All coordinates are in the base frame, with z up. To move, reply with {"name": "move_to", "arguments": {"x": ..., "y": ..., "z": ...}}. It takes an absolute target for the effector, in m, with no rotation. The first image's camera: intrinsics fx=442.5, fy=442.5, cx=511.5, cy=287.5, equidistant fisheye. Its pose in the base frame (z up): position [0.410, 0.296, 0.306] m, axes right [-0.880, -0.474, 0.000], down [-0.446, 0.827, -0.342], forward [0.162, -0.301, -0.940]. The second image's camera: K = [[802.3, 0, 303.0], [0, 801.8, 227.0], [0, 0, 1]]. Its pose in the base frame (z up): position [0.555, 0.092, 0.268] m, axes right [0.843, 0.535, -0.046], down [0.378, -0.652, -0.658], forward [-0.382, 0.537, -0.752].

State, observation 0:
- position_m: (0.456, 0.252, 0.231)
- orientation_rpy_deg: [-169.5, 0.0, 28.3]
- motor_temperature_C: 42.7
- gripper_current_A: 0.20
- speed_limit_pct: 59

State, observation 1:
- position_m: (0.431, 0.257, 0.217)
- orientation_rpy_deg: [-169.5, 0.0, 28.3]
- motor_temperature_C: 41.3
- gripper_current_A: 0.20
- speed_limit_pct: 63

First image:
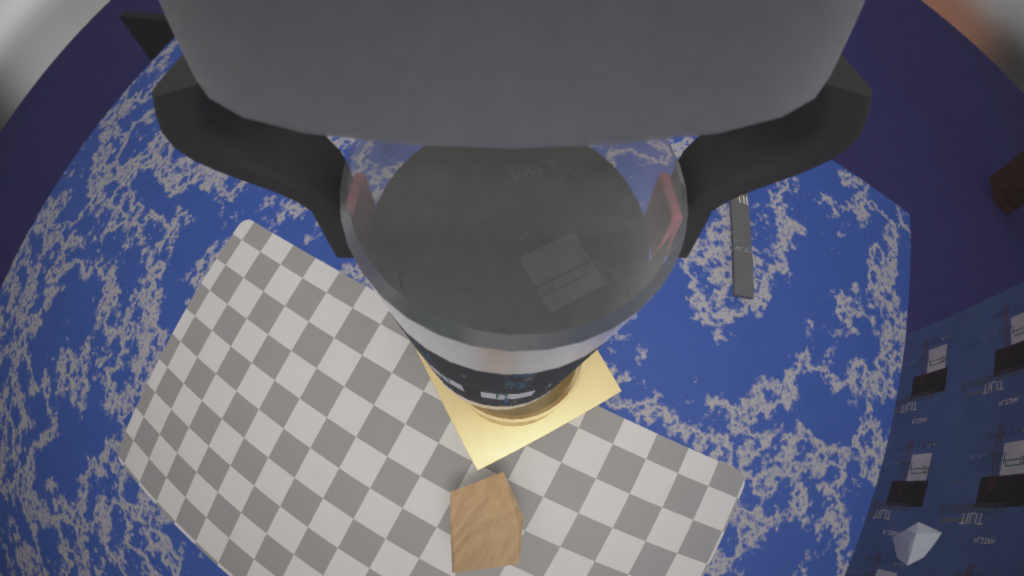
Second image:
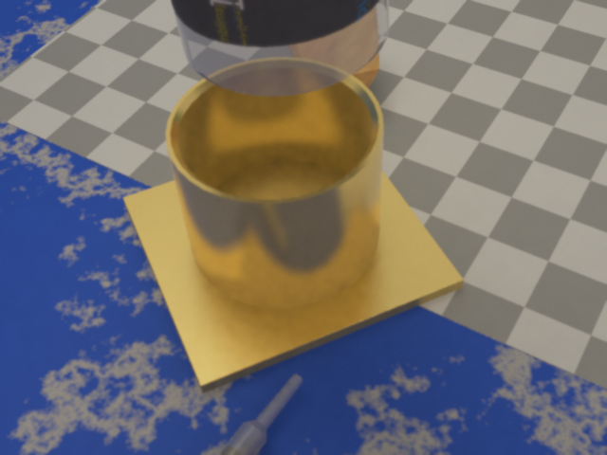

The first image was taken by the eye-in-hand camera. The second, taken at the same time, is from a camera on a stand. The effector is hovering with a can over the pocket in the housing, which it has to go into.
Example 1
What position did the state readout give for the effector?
(0.431, 0.257, 0.217)

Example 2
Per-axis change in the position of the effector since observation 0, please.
(-0.025, 0.005, -0.014)
